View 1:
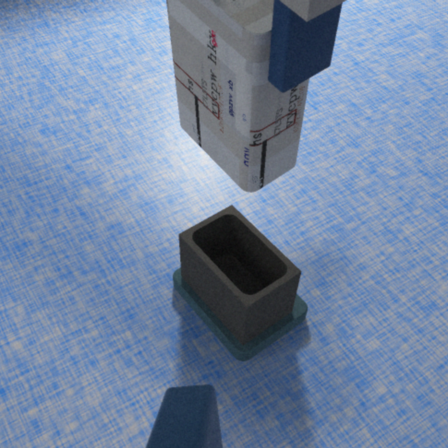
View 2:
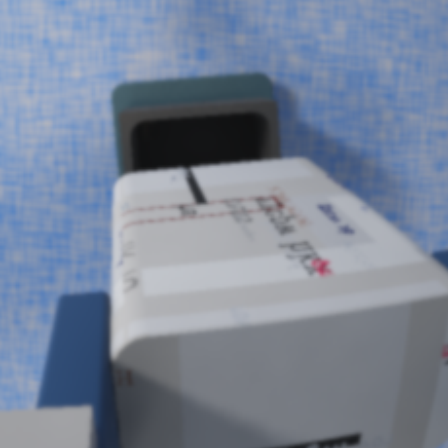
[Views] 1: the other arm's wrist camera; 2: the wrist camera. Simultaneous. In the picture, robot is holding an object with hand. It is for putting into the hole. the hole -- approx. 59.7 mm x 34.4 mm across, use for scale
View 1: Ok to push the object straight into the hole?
Not yet. Swing the object's back end 8 degrees away from the camera, pivoting on its leading end. Move the object 4.9 mm right and 4.0 mm away from the camera. Then guide it straight in.
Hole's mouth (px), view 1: (238, 252)
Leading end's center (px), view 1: (237, 142)
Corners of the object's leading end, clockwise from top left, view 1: (175, 122), (226, 94), (300, 163), (248, 196)
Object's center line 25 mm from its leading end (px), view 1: (237, 103)
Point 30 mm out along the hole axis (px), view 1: (241, 219)
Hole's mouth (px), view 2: (202, 156)
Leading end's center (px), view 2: (219, 220)
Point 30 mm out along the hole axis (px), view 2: (206, 166)
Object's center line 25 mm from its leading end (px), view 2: (237, 255)
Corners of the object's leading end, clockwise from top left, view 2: (111, 174), (317, 155), (316, 261), (122, 281)
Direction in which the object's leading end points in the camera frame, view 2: [0.03, -0.26, 0.97]
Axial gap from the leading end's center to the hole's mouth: 89.7 mm
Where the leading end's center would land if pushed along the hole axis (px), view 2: (202, 171)
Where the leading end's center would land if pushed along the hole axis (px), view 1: (230, 256)
